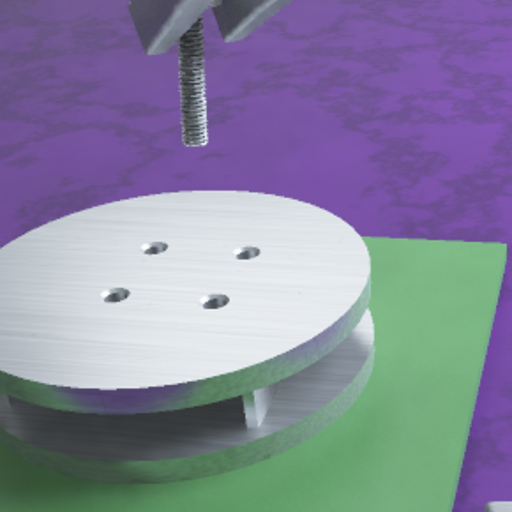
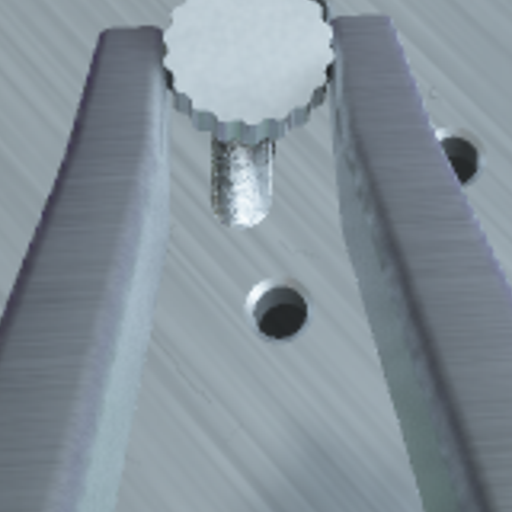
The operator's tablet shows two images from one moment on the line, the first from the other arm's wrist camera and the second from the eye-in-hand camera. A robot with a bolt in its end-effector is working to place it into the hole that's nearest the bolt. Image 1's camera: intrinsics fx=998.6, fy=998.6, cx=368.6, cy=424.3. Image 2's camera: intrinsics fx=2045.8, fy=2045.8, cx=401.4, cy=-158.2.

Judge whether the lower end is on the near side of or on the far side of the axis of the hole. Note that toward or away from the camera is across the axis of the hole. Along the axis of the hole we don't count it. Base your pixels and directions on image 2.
Near side
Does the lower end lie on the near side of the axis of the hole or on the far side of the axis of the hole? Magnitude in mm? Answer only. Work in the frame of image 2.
3.9 mm to the near side
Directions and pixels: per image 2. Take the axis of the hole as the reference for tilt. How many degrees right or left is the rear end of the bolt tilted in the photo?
6.6° right.
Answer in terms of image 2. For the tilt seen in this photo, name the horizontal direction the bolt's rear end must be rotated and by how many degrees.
Left, 6.6°
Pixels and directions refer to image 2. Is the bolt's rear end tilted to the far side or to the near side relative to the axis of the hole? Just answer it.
Near side
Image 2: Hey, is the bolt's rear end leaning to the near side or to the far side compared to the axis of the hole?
Near side
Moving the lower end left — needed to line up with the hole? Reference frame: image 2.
No
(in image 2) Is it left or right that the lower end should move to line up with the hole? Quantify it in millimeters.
1.2 mm right
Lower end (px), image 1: (195, 142)
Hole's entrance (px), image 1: (213, 301)
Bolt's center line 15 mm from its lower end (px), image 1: (192, 76)
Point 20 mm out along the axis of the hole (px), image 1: (202, 231)
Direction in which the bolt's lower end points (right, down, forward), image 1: [-0.05, 0.84, 0.54]
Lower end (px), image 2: (240, 201)
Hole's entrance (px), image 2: (279, 309)
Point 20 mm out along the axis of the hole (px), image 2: (264, 248)
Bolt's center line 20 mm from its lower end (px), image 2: (244, 117)
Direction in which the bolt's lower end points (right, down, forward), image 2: [-0.09, 0.52, 0.85]
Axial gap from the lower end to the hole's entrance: 44.0 mm
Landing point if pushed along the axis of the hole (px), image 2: (277, 343)
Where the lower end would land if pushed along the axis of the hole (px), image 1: (221, 307)
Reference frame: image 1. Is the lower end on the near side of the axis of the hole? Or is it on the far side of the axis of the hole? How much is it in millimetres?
3.7 mm to the near side
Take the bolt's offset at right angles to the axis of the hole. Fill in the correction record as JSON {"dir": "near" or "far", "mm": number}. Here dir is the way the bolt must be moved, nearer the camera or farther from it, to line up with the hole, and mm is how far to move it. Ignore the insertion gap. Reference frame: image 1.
{"dir": "far", "mm": 3.7}
